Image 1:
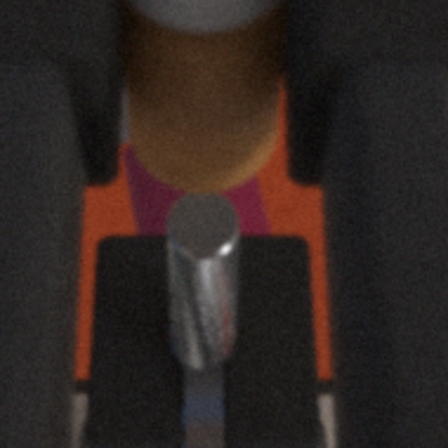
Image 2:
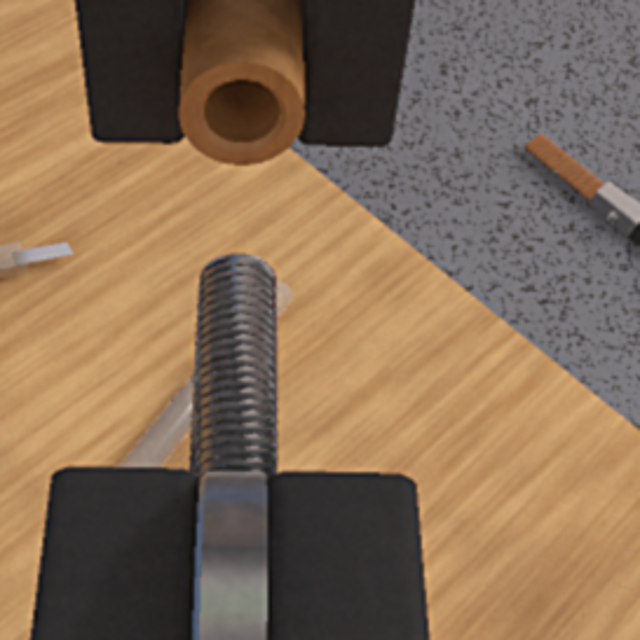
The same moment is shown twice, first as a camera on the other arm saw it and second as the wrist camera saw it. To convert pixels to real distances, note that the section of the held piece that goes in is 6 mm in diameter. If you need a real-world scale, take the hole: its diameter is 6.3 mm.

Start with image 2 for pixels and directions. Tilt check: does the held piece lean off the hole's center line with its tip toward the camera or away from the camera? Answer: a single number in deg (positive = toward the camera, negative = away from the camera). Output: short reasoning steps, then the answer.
If it were straight, the held piece would be seen about 44° from end-on
It's seen about 44° from end-on
Its back end leans 44 - 44 = 0°
Final answer: 0
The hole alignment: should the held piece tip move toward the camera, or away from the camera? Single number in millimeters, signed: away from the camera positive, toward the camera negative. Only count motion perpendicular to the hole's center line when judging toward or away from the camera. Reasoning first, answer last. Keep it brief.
Image 2: tip at (237, 280), hole at (241, 115)
Image 1: tip at (203, 222), hole at (203, 123)
Let g be the gap along the axis, d the offset away from image 2's camera, and s the offset to the right in image 2
s ≈ 0.0 mm
In image 2 it looks 11.8 mm out along the axis: 0.61 g + 0.8 d = 11.8
In image 1 it looks 7.6 mm out along the axis: 0.49 g - 0.87 d = 7.6
Solving: g = 17.7 mm, d = 1.2 mm
Final answer: -1.2
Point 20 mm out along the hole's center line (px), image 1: (203, 250)
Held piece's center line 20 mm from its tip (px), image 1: (203, 321)
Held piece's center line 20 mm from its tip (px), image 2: (232, 497)
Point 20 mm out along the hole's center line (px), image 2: (237, 289)
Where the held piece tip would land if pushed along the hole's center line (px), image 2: (241, 128)
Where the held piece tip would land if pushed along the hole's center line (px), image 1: (203, 107)
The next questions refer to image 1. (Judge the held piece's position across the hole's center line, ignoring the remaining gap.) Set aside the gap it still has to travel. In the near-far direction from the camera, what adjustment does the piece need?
Move it nearer the camera.
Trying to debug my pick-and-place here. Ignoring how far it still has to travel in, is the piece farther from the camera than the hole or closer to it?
Farther
